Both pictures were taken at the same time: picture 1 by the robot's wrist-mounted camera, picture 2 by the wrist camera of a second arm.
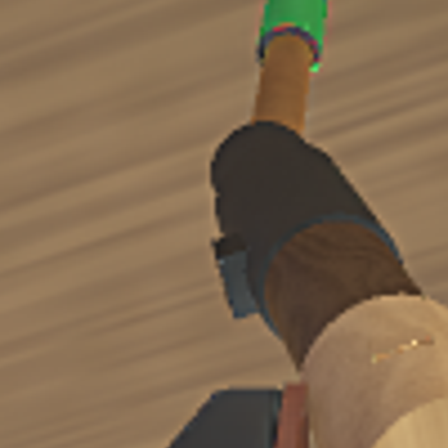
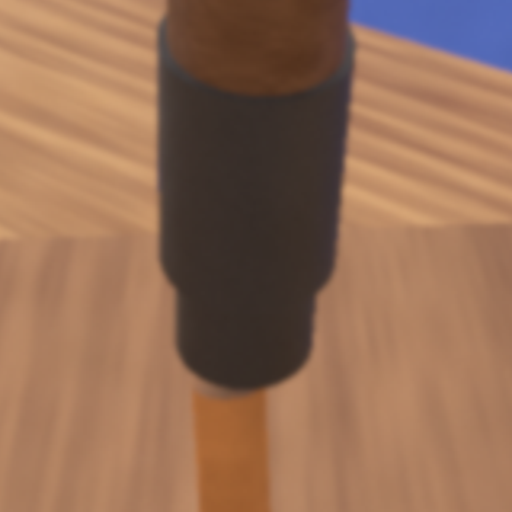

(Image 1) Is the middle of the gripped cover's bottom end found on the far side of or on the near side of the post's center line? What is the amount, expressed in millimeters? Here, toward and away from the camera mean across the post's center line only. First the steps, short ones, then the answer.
Image 1: leading end at (260, 169), post at (271, 162)
Image 2: leading end at (244, 341), post at (228, 381)
Let g be the gap along the axis, d the offset away from image 1's camera, and s the offset to the right in image 1
s ≈ -1.1 mm
In image 1 it looks 1.0 mm out along the axis: 0.53 g + 0.85 d = 1.0
In image 2 it looks 3.4 mm out along the axis: 0.88 g + 0.26 d - 0.39 s = 3.4
Solving: g = 3.7 mm, d = -1.1 mm
=> near side, 1.1 mm

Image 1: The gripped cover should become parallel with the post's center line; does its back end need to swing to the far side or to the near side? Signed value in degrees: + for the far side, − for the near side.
14

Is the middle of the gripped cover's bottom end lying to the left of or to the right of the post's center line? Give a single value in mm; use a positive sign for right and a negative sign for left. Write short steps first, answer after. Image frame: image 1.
Leading end at (260, 169), post at (271, 162)
Gap along the axis ≈ 3.8 mm
Pushed straight on, it lands at (263, 152)
Its miss has a component of 9.1 px left
Scale that way ≈ 8.36 px/mm
Offset = 9.1 / 8.36 = 1.1 mm
=> -1.1

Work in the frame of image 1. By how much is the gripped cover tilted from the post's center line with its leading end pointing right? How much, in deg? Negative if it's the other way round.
-15
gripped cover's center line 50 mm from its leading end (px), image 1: (378, 361)
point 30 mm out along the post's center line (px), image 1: (247, 314)
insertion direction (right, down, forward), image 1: [0.00, -0.51, 0.86]
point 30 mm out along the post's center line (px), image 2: (212, 59)
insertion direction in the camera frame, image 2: [-0.03, 0.91, 0.42]
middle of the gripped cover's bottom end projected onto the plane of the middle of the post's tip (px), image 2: (246, 379)

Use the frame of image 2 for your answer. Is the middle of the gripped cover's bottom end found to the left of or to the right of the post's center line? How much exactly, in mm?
right, 1.6 mm

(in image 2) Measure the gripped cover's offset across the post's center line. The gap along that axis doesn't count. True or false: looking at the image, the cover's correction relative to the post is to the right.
False

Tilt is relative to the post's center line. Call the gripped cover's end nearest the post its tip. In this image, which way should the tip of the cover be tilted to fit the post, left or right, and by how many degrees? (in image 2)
Right, 3 degrees
